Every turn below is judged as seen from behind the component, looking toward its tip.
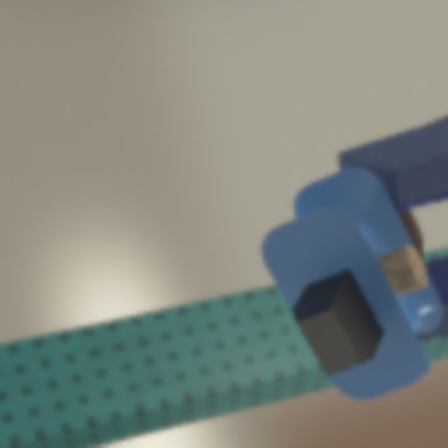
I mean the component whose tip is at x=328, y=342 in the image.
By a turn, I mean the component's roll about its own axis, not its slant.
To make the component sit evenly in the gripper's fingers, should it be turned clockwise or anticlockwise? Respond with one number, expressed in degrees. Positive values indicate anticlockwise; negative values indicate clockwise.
21
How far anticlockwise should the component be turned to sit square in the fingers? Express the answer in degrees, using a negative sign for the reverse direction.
21
